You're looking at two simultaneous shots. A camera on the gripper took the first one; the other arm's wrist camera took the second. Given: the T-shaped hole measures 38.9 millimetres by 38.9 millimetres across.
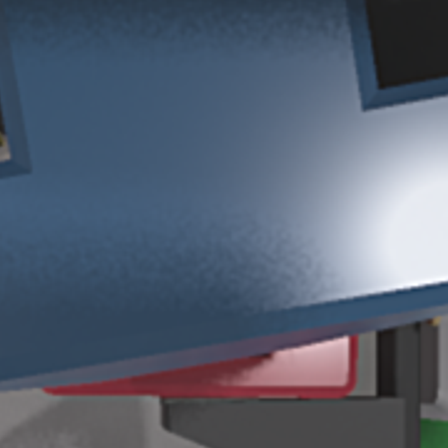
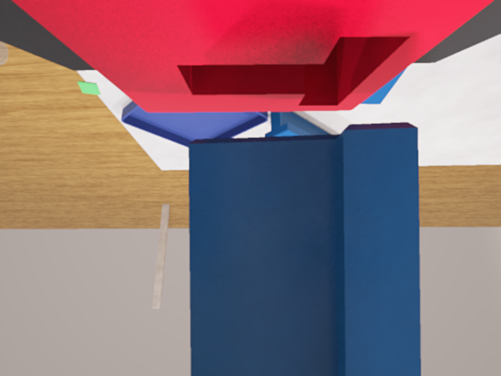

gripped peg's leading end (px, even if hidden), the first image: (182, 264)
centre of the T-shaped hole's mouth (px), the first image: (173, 258)
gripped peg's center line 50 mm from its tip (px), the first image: (179, 225)
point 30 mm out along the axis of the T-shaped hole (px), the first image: (177, 238)
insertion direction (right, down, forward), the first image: [0.02, -0.08, 1.00]
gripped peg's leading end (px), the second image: (288, 140)
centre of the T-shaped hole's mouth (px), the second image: (274, 81)
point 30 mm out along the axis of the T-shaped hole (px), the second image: (276, 219)
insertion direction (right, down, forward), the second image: [-0.01, -1.00, 0.04]
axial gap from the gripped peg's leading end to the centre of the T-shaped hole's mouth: 13 mm
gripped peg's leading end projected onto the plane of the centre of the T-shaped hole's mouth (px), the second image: (287, 79)
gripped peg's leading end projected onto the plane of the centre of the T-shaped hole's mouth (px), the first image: (180, 271)
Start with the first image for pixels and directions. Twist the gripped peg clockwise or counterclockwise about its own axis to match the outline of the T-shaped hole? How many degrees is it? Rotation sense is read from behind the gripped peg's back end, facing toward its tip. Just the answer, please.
clockwise, 10°
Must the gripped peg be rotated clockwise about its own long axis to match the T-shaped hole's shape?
yes
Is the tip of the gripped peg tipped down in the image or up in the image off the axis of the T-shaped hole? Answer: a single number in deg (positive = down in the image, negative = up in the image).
0
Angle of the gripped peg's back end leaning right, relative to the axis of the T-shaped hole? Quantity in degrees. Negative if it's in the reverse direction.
-2
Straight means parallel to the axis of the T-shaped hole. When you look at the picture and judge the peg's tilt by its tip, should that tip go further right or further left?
The tip should go further left.
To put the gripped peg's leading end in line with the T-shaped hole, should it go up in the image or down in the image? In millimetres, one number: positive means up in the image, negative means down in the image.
3
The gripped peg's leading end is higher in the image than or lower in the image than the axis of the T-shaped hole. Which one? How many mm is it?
lower, 3 mm
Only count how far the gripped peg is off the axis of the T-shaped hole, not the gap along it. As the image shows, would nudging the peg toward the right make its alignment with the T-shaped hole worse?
Yes
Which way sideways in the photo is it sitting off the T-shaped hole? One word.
right
